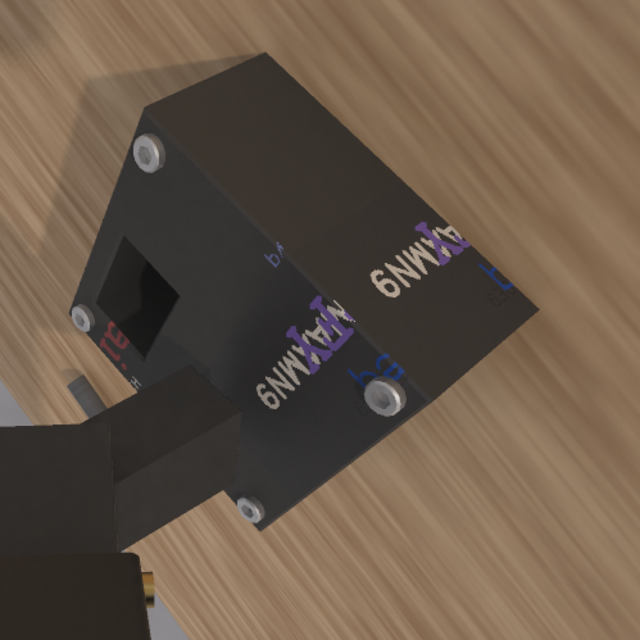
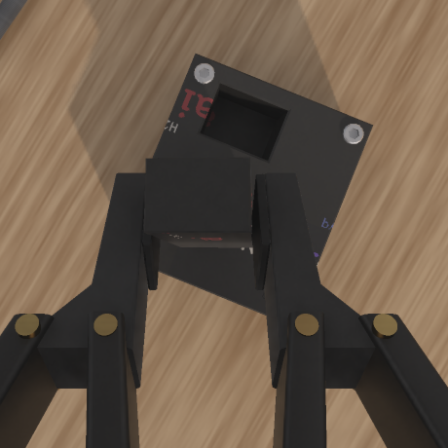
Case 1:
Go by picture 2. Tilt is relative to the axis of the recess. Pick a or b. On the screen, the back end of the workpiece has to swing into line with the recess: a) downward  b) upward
a
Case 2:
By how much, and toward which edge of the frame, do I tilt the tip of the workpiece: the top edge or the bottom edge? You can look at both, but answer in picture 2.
10° toward the top edge
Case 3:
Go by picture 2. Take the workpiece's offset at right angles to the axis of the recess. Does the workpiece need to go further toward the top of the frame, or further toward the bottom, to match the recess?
Further toward the top
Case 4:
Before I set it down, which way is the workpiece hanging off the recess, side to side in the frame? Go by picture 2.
Left
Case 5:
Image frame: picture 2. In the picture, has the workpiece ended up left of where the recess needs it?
Yes
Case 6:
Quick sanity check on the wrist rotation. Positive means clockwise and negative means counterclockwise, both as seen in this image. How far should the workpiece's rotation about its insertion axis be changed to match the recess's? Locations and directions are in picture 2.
22°
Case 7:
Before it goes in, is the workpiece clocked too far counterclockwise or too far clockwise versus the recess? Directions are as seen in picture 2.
counterclockwise
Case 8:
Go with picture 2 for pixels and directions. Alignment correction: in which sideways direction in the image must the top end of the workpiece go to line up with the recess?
Right
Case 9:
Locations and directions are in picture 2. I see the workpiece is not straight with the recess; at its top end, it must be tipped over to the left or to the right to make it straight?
It must be tipped to the right.
